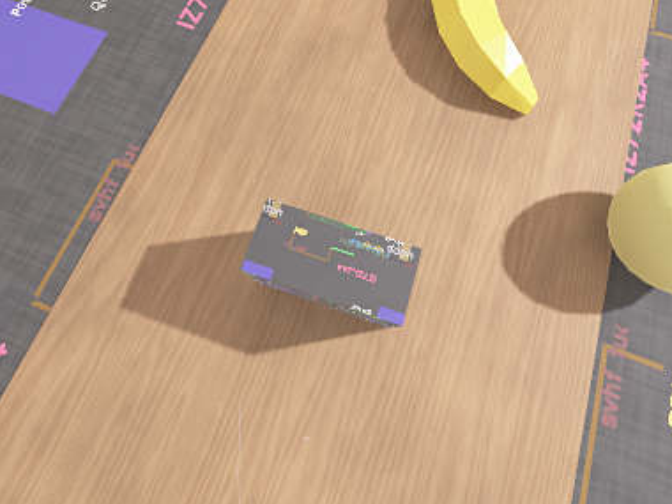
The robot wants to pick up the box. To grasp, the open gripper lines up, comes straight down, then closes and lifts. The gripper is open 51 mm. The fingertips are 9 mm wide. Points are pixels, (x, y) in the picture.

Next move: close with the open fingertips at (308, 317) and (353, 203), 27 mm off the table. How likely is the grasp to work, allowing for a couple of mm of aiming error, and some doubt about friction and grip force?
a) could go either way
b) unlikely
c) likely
c
